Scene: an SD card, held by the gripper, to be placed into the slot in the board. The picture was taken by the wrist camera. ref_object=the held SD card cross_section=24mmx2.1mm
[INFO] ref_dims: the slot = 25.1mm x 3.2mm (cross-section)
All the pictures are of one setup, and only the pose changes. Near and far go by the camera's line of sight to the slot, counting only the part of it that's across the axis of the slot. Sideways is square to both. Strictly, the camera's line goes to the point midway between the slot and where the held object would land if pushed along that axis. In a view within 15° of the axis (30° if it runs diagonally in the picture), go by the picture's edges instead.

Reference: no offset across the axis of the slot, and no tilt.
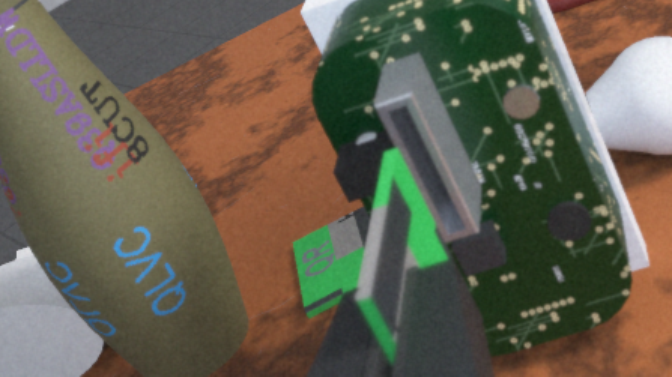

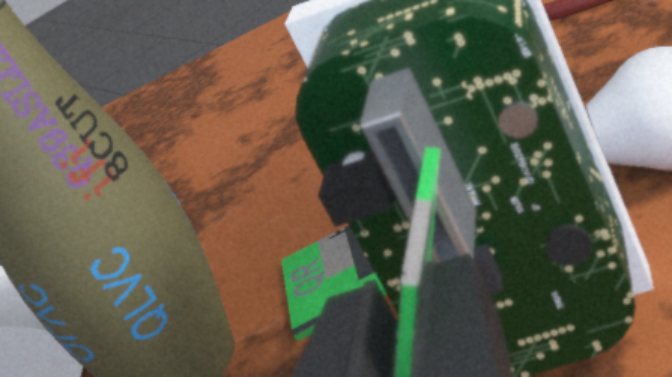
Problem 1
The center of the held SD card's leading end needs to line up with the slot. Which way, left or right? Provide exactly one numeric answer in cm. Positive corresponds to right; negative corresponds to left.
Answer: -0.18
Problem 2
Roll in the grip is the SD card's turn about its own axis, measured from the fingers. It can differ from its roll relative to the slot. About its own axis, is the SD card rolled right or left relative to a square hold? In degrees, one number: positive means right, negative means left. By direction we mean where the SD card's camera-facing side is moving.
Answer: +26
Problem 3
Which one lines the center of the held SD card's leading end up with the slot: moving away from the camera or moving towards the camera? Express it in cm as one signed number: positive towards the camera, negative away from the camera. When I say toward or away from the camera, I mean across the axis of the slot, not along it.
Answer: +0.31
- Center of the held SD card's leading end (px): (427, 216)

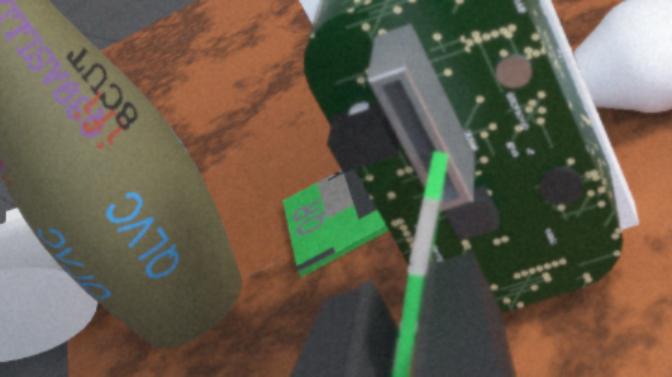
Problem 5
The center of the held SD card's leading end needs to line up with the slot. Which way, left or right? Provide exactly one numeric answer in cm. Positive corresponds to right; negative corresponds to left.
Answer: -0.22
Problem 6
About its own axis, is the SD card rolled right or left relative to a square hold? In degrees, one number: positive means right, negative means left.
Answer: +30
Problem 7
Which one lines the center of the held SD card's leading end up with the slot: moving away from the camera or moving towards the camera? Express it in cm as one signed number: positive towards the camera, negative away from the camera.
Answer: +0.47
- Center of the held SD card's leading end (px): (430, 223)

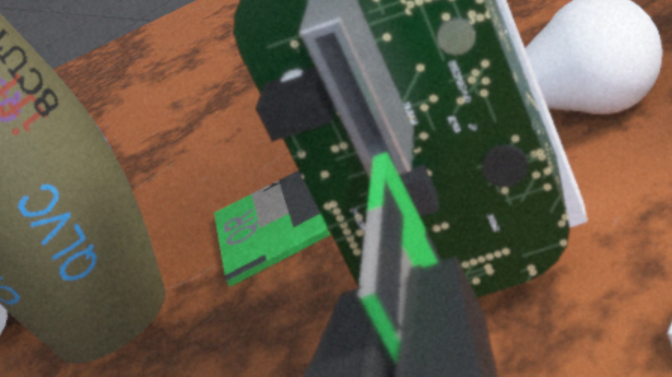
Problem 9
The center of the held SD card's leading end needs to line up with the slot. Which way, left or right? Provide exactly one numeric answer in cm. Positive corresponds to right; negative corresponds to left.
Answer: -1.00
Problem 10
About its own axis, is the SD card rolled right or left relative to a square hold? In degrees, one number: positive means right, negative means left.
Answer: 0
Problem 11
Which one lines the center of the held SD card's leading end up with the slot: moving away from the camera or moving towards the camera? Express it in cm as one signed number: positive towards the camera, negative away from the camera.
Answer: +1.42
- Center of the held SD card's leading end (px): (412, 217)

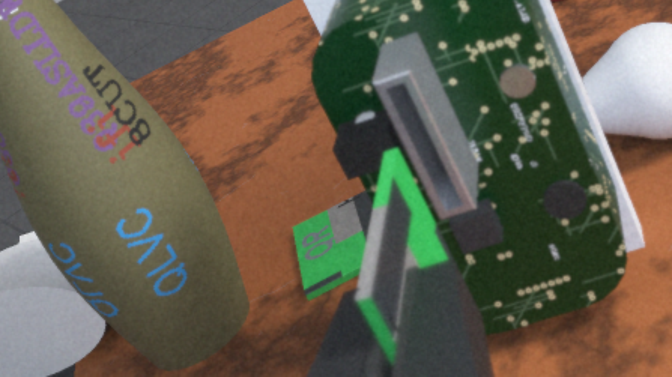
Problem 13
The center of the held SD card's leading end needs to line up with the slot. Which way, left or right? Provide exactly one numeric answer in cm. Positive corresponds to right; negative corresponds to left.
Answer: -0.09
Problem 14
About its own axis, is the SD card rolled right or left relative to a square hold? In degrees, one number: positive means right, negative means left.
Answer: 0
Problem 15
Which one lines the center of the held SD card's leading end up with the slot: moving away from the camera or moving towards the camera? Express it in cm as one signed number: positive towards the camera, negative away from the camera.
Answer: +0.17
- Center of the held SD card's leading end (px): (422, 212)

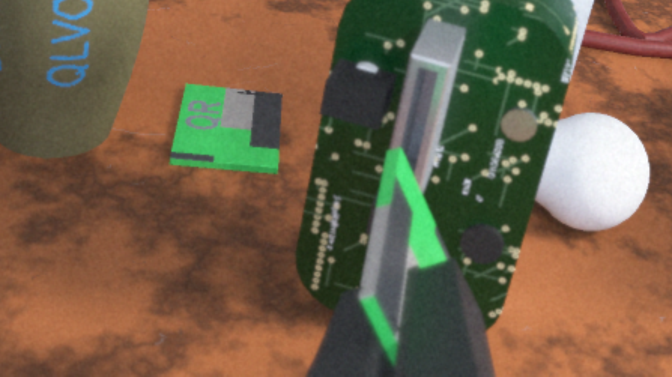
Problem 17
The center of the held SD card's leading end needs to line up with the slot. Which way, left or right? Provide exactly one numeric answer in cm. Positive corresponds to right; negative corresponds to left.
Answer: -0.58
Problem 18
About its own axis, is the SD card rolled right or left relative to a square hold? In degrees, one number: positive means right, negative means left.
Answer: +2
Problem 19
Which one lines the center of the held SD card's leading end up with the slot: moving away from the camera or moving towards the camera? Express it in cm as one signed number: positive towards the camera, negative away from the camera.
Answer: +0.42
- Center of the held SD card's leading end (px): (422, 212)

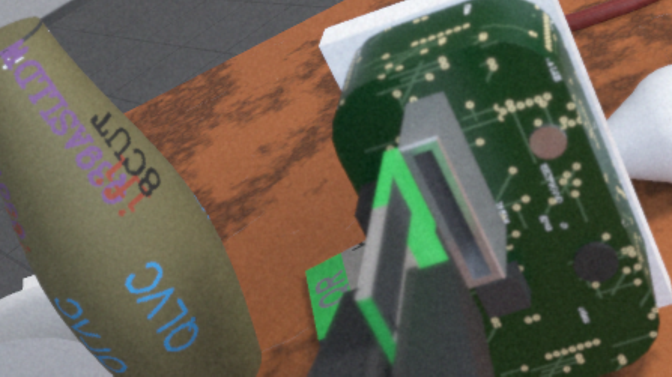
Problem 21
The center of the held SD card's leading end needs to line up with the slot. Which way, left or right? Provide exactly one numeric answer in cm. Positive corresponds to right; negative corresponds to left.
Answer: +0.47
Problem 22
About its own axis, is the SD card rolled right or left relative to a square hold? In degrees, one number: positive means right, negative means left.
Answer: 0
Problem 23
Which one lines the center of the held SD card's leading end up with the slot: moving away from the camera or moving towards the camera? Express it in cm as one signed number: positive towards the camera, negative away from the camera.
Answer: -0.28
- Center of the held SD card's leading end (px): (422, 212)

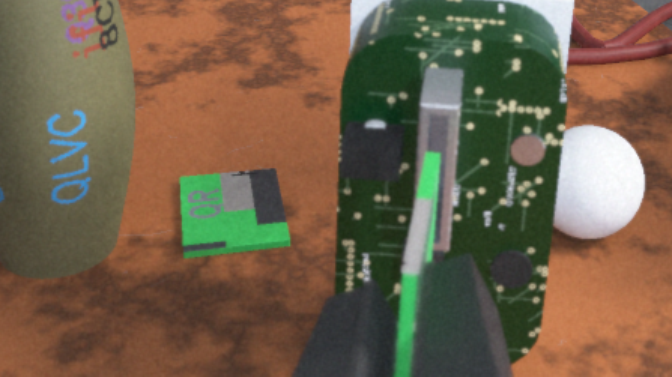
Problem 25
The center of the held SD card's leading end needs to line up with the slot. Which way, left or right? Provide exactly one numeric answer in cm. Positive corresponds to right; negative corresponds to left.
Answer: +0.03
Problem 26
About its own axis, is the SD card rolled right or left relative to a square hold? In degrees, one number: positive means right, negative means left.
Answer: +26
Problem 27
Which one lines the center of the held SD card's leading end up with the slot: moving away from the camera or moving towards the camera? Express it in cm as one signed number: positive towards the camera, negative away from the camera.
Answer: -0.30
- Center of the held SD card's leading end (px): (427, 223)
